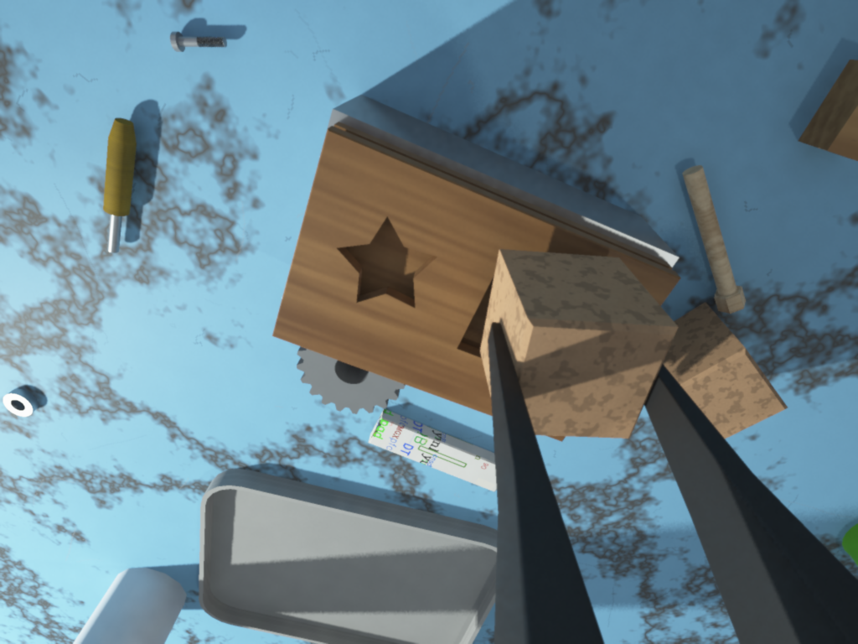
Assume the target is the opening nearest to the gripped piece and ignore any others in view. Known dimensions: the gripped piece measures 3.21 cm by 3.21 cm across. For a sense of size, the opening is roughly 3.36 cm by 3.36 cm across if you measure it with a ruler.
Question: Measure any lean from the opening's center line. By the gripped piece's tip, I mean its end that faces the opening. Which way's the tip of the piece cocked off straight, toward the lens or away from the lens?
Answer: Toward
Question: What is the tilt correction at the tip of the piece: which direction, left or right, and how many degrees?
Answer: Right, 6°
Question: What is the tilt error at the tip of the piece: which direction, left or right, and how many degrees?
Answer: Left, 6°
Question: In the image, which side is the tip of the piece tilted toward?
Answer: Left
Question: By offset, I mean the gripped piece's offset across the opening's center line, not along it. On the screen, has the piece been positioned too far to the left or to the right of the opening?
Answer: It has been positioned too far to the right.
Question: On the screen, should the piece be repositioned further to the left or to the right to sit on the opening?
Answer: It should be repositioned further to the left.
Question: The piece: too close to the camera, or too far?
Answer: Too close
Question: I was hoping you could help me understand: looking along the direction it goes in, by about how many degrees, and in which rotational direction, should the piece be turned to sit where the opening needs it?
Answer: 16° clockwise
